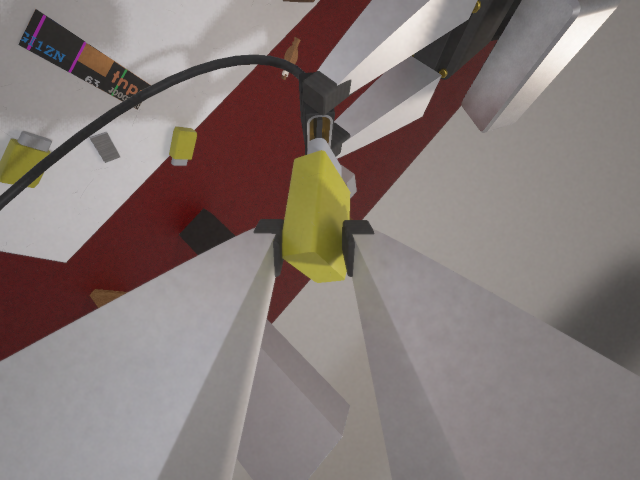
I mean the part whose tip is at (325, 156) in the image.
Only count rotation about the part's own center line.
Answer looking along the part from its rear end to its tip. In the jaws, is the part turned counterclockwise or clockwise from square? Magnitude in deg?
Counterclockwise, 28°

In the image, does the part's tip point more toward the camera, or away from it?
Away

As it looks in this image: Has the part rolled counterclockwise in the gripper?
Yes

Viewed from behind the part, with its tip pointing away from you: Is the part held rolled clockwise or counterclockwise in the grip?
Counterclockwise

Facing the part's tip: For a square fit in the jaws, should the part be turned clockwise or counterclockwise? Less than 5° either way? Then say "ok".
Counterclockwise
